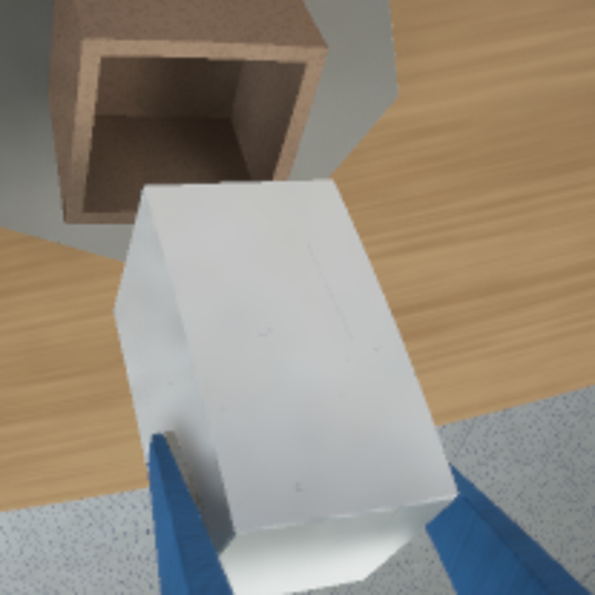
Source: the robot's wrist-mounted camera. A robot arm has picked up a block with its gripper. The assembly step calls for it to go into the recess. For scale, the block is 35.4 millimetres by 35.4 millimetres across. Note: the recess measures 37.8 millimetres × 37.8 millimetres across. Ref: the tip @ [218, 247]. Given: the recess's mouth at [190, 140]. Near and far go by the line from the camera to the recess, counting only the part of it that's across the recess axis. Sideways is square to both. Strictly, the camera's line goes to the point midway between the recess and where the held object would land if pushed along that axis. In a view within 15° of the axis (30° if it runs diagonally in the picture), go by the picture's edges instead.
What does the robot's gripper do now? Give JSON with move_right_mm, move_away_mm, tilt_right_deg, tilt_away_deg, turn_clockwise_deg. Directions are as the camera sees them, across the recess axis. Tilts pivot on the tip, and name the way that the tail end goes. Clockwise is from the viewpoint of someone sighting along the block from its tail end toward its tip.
{"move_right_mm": 0.3, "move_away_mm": -12.9, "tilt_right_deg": -3, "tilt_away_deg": -5, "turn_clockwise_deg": -1}
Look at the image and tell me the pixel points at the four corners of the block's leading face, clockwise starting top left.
[143, 184], [332, 178], [277, 297], [113, 309]
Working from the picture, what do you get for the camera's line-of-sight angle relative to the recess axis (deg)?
42.4°
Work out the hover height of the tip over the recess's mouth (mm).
16 mm
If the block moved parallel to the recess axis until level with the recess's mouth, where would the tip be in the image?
[202, 187]
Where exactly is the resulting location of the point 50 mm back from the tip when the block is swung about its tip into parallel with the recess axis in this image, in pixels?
[275, 488]
